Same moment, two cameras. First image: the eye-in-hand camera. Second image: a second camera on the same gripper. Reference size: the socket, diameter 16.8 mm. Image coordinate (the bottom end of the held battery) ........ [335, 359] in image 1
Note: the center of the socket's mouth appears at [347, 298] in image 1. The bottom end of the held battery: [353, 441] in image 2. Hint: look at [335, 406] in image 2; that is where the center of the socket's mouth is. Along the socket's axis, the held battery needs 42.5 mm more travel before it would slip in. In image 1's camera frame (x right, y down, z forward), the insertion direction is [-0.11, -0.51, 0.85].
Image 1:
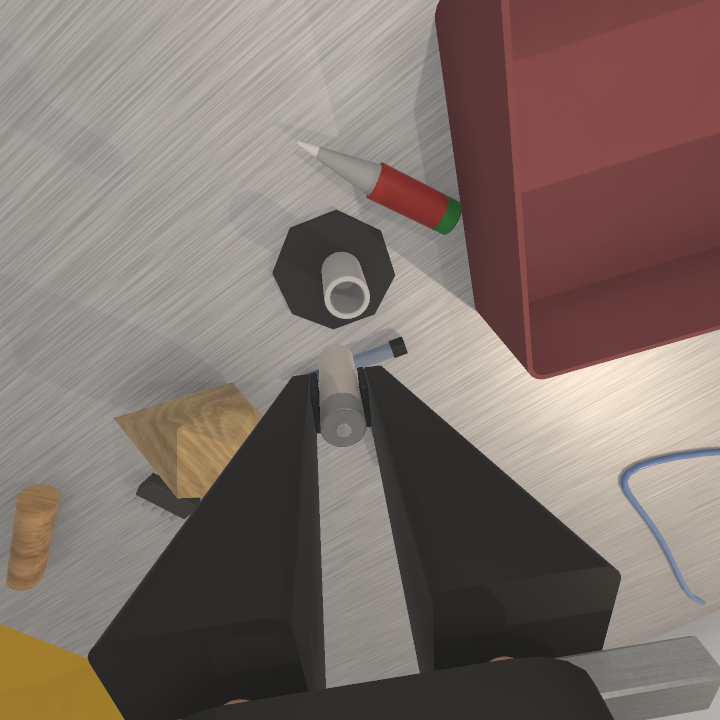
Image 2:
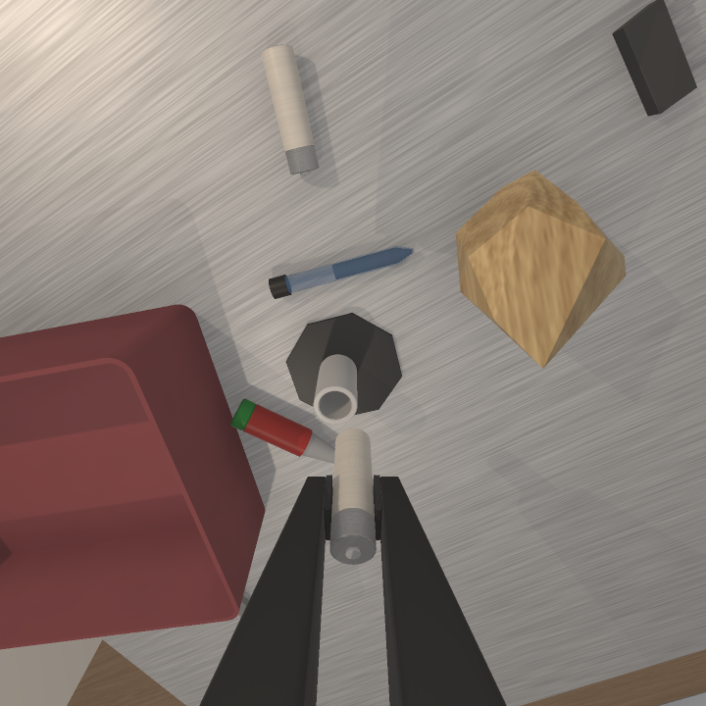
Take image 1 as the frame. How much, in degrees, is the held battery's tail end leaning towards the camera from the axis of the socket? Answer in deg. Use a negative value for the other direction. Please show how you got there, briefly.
Tip at [335, 359]
50 mm back along its center line: [343, 428]
If it were straight, that would be at [345, 440]
The difference has a component of 11.5 px nearer to the camera
At about 2.48 px/mm, that's 11.5 / 2.48 = 4.6 mm
Its tail end leans asin(4.6 / 50) = 5° that way, so its tip points further from the camera
Answer: 5
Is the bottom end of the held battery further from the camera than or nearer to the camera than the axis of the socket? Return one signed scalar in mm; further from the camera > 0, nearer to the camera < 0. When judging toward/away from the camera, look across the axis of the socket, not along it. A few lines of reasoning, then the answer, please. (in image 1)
Image 1: tip at [335, 359], socket at [347, 298]
Image 2: tip at [353, 441], socket at [335, 406]
Let g be the gap along the axis, d the offset away from image 1's camera, and s the offset to the right in image 1
s ≈ -9.5 mm
In image 1 it looks 23.5 mm out along the axis: 0.39 g + 0.92 d + 0.05 s = 23.5
In image 2 it looks 13.8 mm out along the axis: 0.51 g - 0.85 d + 0.11 s = 13.8
Solving: g = 42.5 mm, d = 8.0 mm
Answer: 8.0
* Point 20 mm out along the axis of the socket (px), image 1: [351, 315]
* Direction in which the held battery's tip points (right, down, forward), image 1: [-0.10, -0.43, 0.90]
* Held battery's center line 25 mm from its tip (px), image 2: [353, 488]
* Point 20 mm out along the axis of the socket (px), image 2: [333, 428]
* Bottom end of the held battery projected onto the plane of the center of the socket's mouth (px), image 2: [353, 391]
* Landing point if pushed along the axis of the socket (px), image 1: [330, 316]
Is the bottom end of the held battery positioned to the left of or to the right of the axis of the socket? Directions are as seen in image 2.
Right
